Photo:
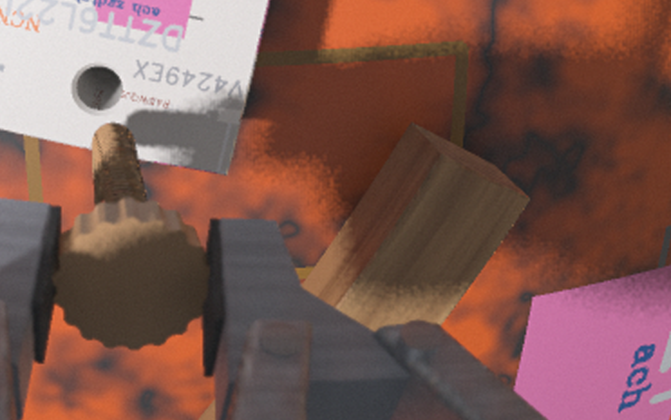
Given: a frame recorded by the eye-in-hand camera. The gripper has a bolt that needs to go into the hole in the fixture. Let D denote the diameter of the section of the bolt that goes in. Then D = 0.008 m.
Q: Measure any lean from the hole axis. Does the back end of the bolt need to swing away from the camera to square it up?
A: Yes
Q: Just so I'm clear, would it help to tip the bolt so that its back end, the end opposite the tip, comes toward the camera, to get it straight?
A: No
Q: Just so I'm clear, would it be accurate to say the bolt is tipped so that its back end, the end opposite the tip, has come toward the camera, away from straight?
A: Yes
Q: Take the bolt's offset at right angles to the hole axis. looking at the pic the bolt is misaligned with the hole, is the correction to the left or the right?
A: to the left
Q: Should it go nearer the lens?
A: Yes
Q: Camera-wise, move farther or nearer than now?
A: Nearer
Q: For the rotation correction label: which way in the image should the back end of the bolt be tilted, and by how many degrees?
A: Left, 6°
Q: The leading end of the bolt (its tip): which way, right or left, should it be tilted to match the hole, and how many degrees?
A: Right, 6°
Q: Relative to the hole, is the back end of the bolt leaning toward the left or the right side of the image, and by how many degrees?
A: Toward the right side, 6 degrees
